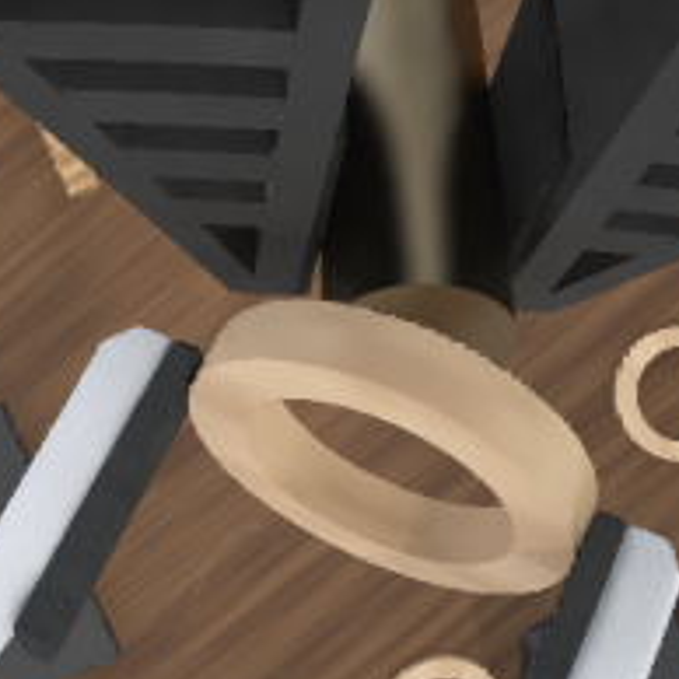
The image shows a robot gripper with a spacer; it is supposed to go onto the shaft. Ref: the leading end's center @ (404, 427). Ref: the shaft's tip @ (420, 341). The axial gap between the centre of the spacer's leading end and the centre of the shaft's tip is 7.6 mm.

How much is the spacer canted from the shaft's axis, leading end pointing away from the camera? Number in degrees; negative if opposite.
-1

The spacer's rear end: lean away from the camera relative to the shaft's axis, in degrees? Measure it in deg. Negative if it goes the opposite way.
1

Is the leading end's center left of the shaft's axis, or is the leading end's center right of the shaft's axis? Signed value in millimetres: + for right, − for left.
-1

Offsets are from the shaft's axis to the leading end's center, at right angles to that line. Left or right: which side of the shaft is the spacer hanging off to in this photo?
left

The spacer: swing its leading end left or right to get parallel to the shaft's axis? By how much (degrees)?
left, 25 degrees

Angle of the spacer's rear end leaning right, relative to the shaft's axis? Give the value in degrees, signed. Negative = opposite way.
-25

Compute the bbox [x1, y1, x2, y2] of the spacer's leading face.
[220, 296, 598, 537]

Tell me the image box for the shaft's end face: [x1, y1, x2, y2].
[321, 284, 517, 392]

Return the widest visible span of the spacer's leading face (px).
411 px

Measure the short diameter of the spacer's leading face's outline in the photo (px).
180 px

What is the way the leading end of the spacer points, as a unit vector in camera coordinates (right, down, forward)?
[0.44, -0.84, 0.31]

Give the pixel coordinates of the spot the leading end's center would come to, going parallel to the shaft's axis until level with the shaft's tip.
(400, 334)

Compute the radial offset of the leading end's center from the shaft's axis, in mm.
2 mm
